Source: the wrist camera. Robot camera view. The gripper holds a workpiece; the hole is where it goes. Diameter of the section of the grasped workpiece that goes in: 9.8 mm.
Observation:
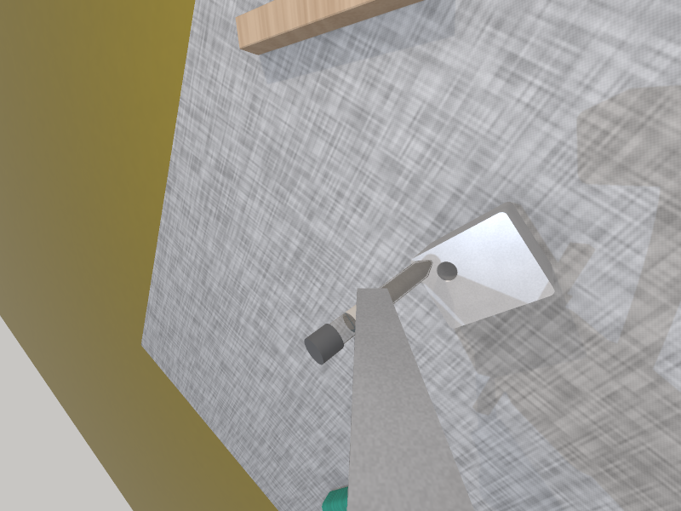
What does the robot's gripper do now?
Tilt the workpiece's tail end 18 degrees right and 14 degrees up in the image, pivoting on its tip. Move the workpiece 6.9 mm right and 6.3 mm down in the image. Then push it straight in.

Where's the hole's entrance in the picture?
[446, 271]

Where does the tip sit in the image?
[431, 261]

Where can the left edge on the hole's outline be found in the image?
[436, 269]

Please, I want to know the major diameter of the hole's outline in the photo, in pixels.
21

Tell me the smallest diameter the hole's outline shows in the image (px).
18

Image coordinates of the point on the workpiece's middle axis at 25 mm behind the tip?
[399, 285]

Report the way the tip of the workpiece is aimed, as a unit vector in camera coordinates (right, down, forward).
[0.74, -0.44, 0.52]

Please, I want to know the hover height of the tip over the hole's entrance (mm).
6.9

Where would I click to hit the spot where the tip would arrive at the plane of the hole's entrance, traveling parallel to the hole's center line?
[434, 257]
